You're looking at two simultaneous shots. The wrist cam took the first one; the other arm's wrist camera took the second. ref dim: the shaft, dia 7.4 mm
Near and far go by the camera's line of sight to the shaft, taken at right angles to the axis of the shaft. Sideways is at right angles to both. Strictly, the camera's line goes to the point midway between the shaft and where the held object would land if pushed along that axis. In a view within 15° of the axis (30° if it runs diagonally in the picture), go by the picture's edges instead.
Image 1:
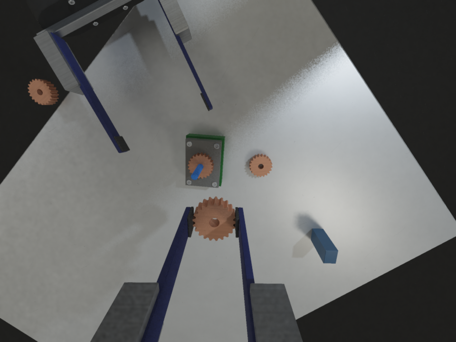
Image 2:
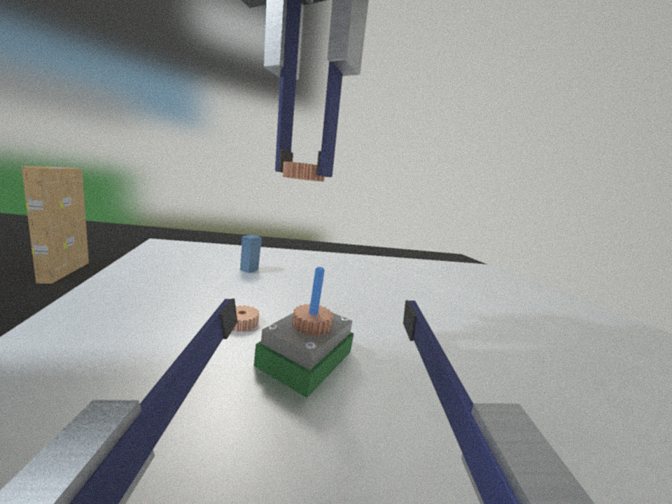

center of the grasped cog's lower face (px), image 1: (215, 214)
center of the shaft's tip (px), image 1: (194, 177)
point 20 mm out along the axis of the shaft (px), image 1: (189, 184)
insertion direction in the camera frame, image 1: [0.05, -0.32, 0.95]
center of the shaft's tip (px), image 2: (320, 267)
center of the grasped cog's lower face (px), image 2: (303, 179)
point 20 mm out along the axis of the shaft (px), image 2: (324, 241)
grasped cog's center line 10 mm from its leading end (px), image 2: (304, 165)
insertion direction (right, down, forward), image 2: [-0.16, 0.96, 0.24]
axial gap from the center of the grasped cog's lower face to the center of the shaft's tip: 61.6 mm
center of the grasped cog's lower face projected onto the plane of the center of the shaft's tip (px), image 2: (294, 256)
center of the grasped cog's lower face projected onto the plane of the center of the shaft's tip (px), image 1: (221, 184)
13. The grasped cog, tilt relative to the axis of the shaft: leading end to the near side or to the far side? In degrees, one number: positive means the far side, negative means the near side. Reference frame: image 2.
-2
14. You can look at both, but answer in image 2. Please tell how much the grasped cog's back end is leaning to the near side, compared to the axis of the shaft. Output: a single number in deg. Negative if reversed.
-2
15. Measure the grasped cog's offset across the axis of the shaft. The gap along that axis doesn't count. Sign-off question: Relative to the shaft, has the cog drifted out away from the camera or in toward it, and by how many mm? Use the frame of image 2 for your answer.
Out away from the camera, 21.1 mm
